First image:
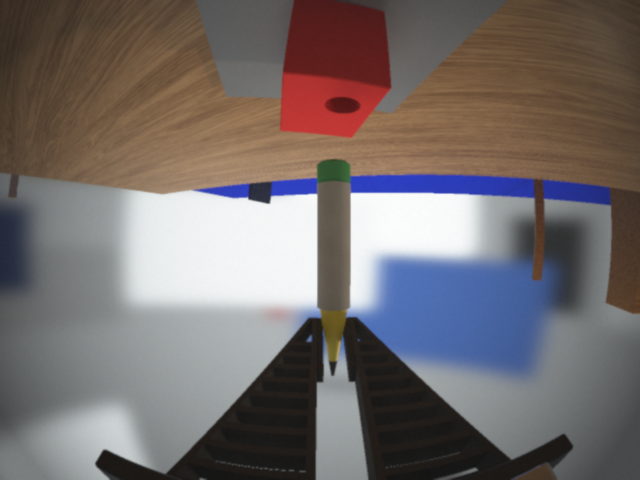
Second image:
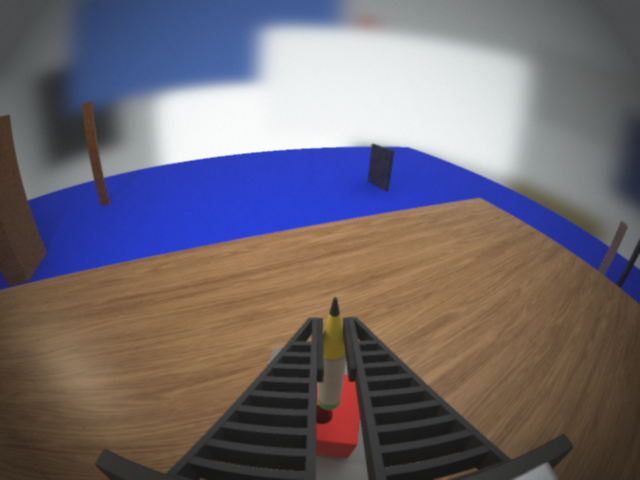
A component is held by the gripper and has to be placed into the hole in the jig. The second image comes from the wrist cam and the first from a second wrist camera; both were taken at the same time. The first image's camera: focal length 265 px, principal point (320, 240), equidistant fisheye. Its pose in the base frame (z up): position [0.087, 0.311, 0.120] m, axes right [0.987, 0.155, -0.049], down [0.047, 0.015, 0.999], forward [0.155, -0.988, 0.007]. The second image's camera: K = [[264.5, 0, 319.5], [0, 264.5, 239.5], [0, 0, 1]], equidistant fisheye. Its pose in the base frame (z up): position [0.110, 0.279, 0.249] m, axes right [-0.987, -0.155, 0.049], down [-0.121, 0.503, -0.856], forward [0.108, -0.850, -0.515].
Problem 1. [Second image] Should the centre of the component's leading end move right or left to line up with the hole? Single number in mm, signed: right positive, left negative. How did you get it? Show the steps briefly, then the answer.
Leading end at (329, 401), hole at (321, 414)
Gap along the axis ≈ 28.7 mm
Pushed straight in, it lands at (326, 416)
Its miss has a component of 4.6 px right
Scale that way ≈ 1.4 px/mm
Offset = 4.6 / 1.4 = 3.3 mm
=> -3.3

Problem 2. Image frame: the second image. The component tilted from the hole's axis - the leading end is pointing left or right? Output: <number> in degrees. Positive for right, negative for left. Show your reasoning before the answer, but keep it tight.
Leading end at (329, 401)
50 mm back along its center line: (331, 359)
If it were straight, that would be at (336, 359)
The difference has a component of 4.9 px left
At about 2.07 px/mm, that's 4.9 / 2.07 = 2.4 mm
Its rear end leans asin(2.4 / 50) = 3° that way, so its leading end points right
=> 3
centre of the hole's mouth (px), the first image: (342, 105)
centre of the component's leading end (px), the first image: (333, 163)
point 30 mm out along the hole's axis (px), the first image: (340, 167)
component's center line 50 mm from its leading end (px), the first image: (333, 284)
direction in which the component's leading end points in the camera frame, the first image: [0.00, -1.00, -0.01]
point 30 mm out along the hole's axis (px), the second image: (324, 397)
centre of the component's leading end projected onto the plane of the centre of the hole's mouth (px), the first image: (335, 103)

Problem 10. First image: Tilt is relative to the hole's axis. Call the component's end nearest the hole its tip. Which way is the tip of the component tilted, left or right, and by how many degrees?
Left, 3 degrees

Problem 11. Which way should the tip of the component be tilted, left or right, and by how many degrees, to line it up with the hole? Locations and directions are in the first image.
Right, 3 degrees

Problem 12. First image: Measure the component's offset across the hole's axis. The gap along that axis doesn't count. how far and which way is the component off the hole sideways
3.0 mm left

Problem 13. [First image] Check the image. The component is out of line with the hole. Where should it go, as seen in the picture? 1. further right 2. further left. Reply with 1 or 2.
1
